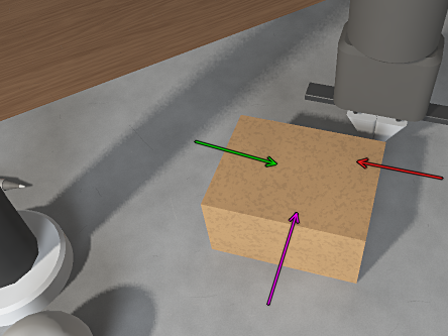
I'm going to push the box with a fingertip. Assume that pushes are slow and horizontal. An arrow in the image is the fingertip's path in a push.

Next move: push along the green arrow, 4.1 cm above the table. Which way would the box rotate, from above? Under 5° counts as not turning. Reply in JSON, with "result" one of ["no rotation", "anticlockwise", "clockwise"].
{"result": "clockwise"}
